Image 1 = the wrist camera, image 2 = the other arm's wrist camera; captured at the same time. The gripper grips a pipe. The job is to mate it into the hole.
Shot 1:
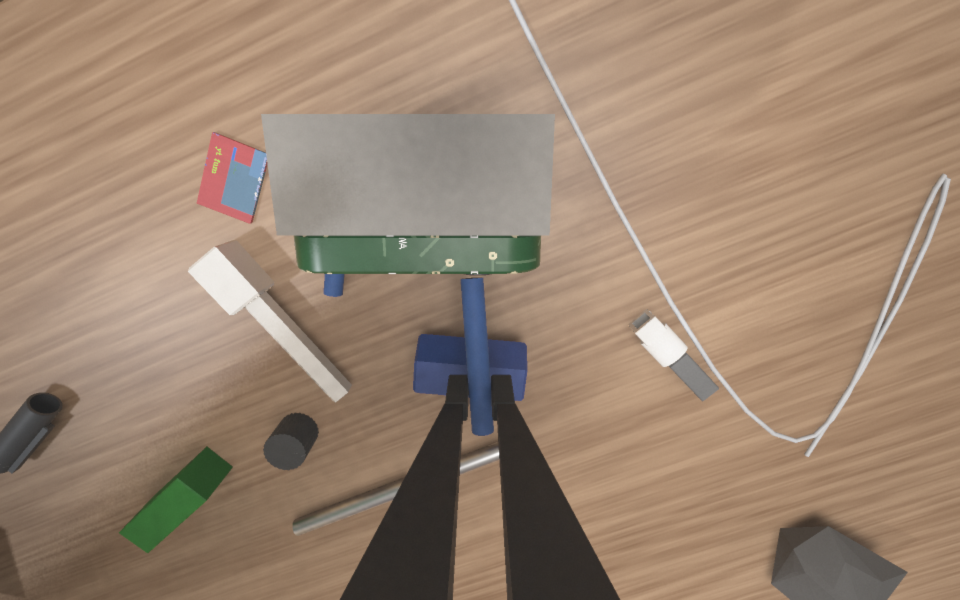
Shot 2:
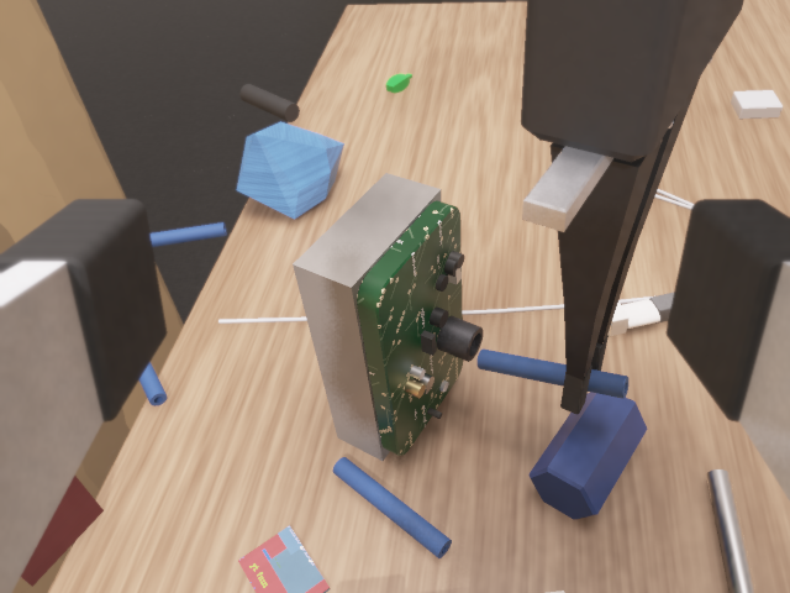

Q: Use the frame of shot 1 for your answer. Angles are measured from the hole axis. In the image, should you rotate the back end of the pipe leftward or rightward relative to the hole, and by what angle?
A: Leftward, 4°
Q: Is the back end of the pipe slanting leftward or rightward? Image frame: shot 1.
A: It slants rightward.
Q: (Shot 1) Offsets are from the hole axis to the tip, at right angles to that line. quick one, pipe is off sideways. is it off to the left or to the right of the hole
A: to the left
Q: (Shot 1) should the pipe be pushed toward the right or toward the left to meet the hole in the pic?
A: toward the right
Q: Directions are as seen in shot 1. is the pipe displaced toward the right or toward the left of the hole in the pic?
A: toward the left
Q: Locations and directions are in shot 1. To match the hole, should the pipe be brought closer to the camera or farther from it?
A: Closer
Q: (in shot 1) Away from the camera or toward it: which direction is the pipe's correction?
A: Toward the camera.
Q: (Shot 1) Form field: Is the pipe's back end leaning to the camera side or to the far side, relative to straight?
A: The back end leans 12° to the camera side.
